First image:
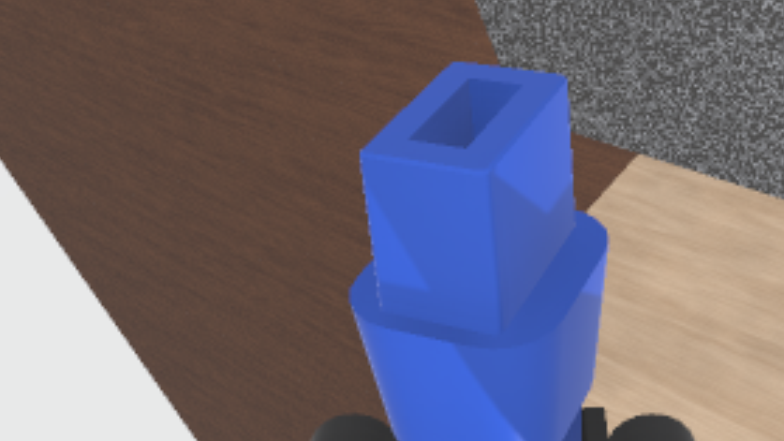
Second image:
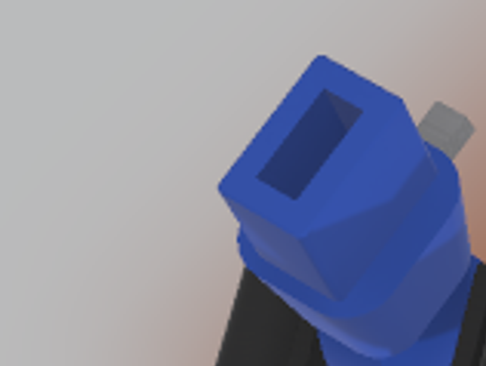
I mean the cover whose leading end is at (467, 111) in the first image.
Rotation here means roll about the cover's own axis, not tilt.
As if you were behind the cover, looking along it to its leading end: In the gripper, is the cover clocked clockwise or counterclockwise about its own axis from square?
Counterclockwise

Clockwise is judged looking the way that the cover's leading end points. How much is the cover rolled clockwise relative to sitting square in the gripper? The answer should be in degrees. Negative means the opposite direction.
-23.6

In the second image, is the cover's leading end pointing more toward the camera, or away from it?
Toward
